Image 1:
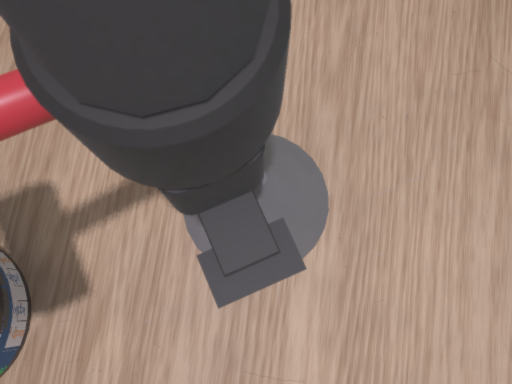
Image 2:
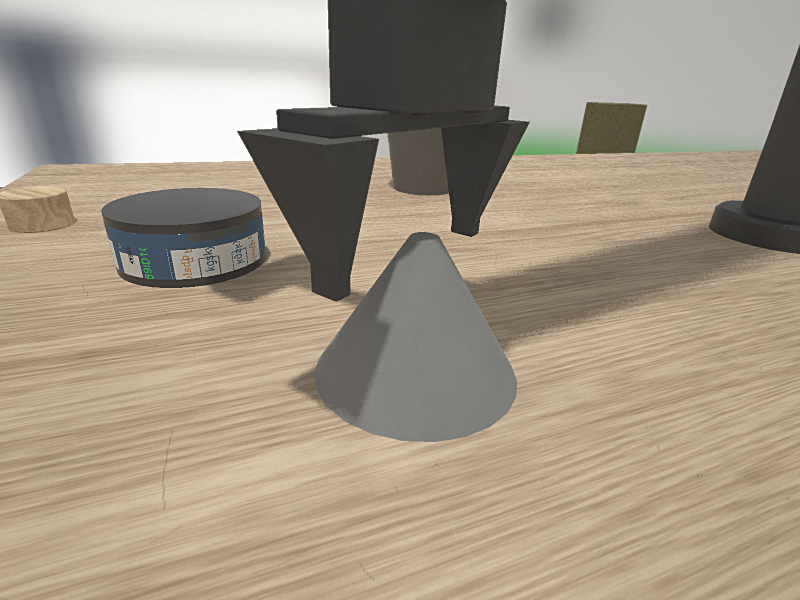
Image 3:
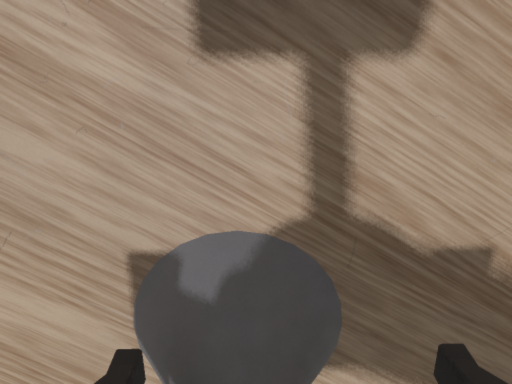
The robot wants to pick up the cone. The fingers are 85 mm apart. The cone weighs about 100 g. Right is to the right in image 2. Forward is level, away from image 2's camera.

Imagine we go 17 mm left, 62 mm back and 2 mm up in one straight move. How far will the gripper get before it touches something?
About 49 mm
